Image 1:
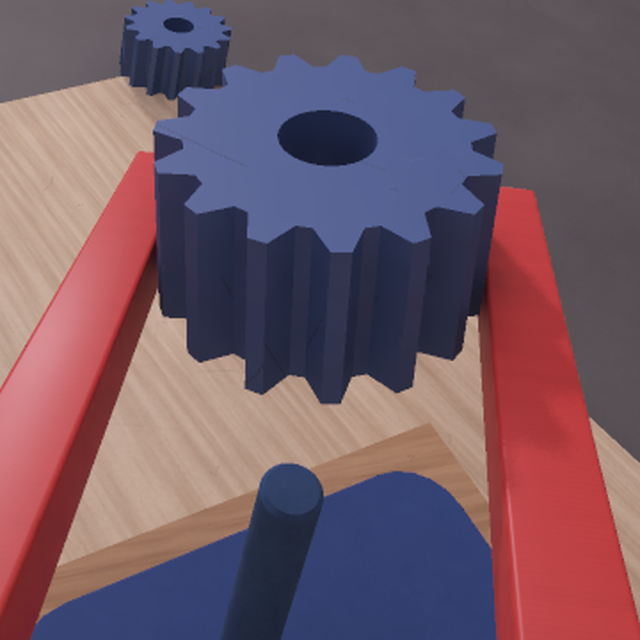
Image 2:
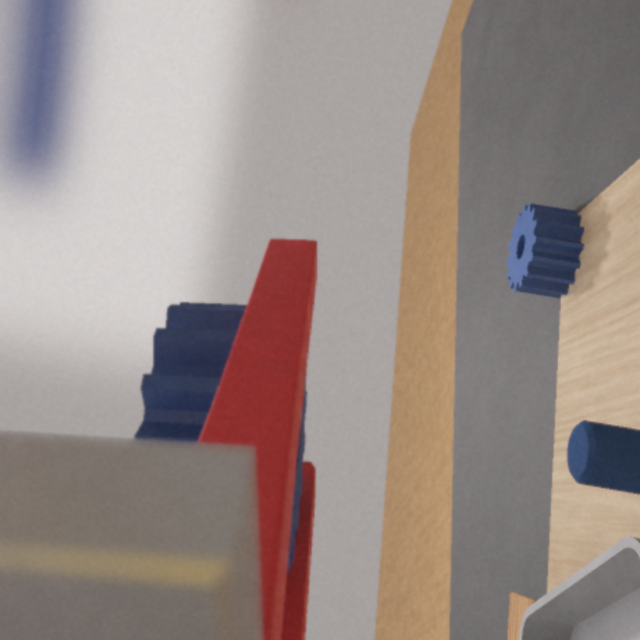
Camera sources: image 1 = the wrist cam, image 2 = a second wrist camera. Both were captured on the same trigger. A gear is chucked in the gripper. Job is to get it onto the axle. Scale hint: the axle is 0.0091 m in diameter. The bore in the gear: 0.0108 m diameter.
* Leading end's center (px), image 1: [319, 274]
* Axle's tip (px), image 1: [292, 488]
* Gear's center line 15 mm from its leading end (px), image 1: [325, 168]
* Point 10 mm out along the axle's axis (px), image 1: [306, 440]
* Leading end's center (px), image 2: [297, 434]
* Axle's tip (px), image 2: [577, 451]
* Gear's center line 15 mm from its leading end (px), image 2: [197, 428]
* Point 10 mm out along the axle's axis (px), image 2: [508, 439]
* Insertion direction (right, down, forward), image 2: [0.99, 0.16, -0.03]
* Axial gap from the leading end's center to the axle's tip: 4.04 cm
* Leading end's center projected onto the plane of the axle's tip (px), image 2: [572, 482]
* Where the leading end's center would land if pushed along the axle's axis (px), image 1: [261, 495]

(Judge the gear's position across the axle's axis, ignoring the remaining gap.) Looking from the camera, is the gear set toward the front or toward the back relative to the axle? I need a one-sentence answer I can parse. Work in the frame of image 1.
It is set toward the front.

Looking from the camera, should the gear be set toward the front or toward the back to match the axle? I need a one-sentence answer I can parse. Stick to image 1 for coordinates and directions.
It should be set toward the back.

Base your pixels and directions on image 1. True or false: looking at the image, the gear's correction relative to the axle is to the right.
True

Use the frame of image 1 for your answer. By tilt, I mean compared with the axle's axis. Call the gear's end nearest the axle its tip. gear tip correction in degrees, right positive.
-9

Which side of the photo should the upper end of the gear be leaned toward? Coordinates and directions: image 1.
The right.
